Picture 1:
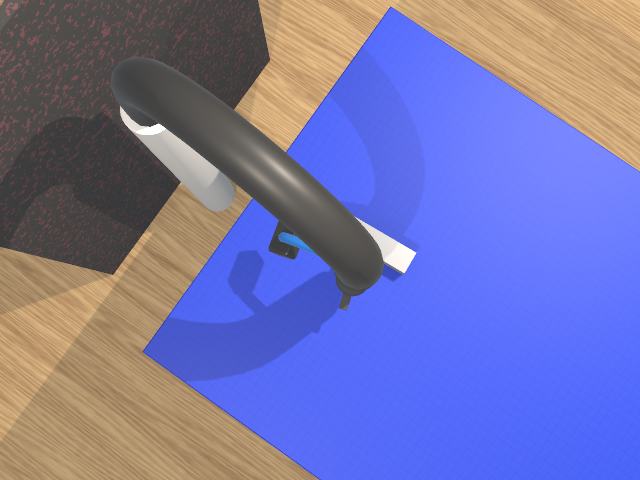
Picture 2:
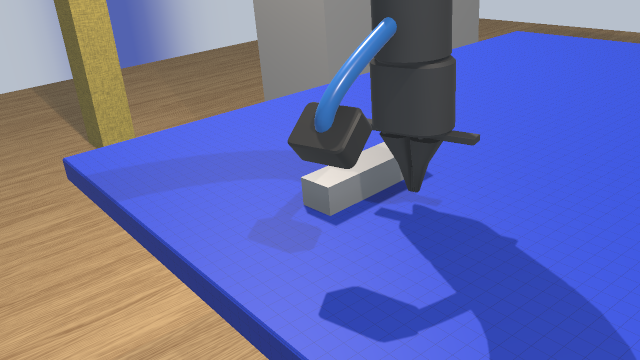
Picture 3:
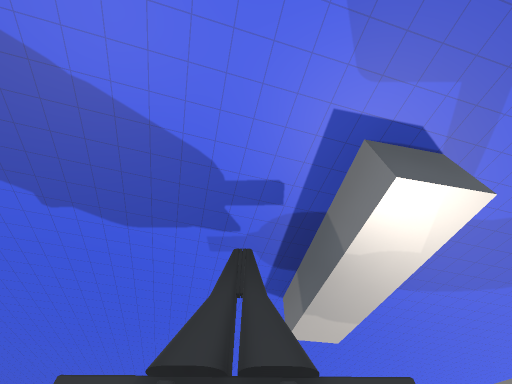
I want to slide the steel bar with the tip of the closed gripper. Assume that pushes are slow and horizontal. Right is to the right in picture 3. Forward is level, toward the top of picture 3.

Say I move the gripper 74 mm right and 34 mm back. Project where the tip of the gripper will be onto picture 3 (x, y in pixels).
(363, 286)

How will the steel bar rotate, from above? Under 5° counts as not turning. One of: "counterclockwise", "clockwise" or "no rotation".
counterclockwise
